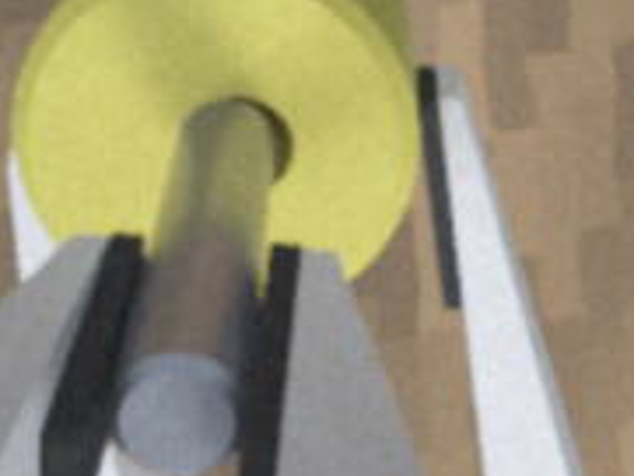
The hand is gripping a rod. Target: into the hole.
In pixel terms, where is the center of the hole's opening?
(240, 147)
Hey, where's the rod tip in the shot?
(226, 142)
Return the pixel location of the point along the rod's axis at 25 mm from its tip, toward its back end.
(207, 252)
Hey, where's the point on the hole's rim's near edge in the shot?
(251, 98)
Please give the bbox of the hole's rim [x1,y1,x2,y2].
[186, 96, 294, 196]
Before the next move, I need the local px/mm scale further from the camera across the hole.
10.2
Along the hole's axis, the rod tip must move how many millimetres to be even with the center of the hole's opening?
1.4 mm
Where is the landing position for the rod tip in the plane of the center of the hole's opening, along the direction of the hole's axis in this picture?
(227, 136)
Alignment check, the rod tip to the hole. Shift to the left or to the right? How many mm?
1.3 mm right
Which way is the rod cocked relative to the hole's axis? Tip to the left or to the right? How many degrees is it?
1° left
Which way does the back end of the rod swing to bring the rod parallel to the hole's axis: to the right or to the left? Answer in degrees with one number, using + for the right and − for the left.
-1
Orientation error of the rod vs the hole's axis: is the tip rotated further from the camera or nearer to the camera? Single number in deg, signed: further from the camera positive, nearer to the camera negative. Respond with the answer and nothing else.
2
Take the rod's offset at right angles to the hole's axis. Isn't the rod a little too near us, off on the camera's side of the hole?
Yes
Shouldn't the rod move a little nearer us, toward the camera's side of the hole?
No
